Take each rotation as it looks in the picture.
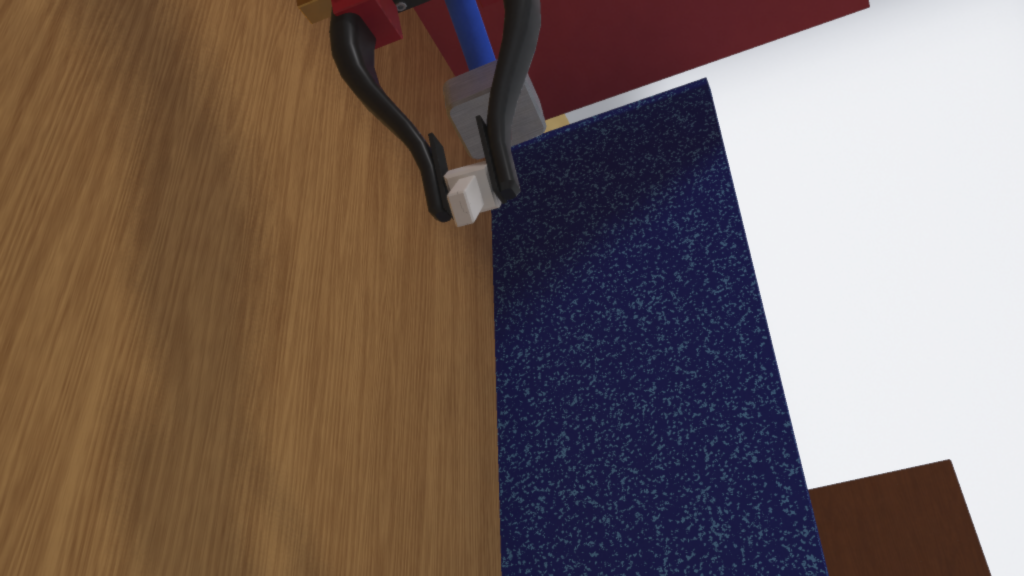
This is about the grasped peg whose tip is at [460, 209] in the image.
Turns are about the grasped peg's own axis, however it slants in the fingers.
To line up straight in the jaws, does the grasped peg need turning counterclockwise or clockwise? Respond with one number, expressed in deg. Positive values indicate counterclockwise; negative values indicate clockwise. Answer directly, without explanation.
4
